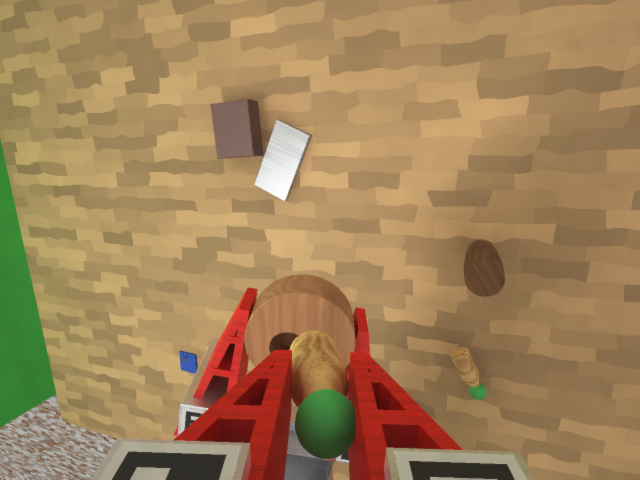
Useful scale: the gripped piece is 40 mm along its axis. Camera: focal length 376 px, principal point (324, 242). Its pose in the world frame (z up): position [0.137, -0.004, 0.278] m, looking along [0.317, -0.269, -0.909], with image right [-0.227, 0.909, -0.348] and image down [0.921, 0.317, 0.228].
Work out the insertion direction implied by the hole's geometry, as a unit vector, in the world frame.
[0.00, -0.35, -0.94]
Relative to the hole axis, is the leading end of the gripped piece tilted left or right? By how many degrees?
Left, 5°
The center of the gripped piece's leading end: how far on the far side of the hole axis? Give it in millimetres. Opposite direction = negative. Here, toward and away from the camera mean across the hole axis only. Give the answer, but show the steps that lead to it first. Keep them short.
Leading end at (313, 352), hole at (287, 348)
Gap along the axis ≈ 29.1 mm
Pushed straight in, it lands at (316, 303)
Its miss has a component of 47.8 px towards the camera
Scale that way ≈ 2.39 px/mm
Offset = 47.8 / 2.39 = 20.0 mm
So: -20.0
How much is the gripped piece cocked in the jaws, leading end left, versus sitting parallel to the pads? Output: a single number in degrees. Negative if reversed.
6
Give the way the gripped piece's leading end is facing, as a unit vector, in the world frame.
[0.24, -0.40, -0.89]
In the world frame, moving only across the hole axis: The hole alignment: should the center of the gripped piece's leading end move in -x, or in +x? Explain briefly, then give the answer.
Move right ≈ -8.4 mm, along [-0.10, 0.93, -0.34]
Move away from the camera ≈ 20.0 mm, along [1.00, 0.09, -0.03]
x: -8.4 × -0.1 + 20.0 × 1.0 = 20.8 mm
So: +x
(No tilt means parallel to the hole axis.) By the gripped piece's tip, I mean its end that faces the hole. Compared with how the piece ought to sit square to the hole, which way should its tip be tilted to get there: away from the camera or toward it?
Toward it
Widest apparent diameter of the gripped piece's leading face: 45 px
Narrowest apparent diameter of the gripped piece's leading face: 42 px
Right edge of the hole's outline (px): (306, 350)
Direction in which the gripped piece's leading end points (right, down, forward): [-0.11, -0.11, 0.99]
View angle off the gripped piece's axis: 23°
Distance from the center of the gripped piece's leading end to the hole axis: 21.7 mm
